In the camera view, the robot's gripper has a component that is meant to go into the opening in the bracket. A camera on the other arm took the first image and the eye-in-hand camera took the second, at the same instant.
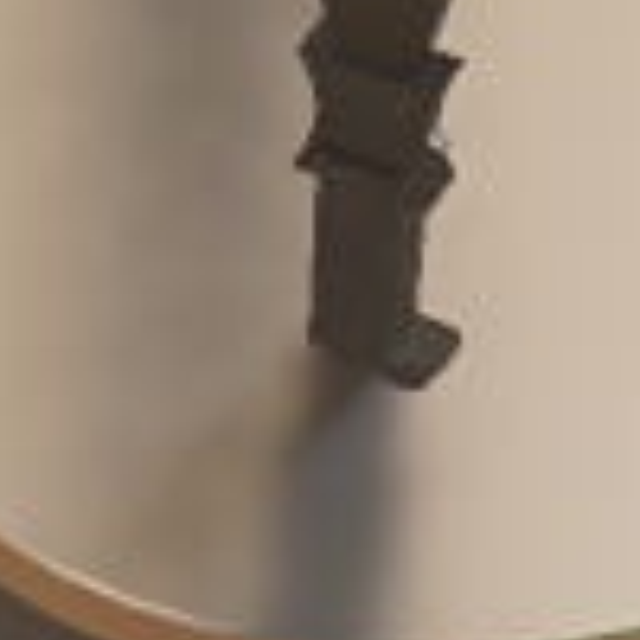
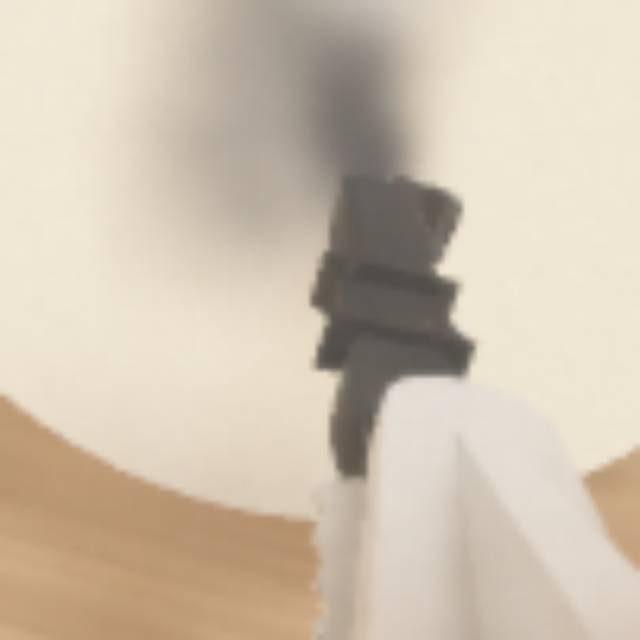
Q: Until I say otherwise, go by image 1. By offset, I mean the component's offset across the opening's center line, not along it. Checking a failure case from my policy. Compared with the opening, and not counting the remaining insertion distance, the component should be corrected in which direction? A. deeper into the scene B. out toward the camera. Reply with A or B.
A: B

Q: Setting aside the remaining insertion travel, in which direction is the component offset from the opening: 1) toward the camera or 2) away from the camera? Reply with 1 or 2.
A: 2

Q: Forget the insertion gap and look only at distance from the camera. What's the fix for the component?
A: Move it toward the camera.

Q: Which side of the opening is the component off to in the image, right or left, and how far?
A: Left, 3.1 mm
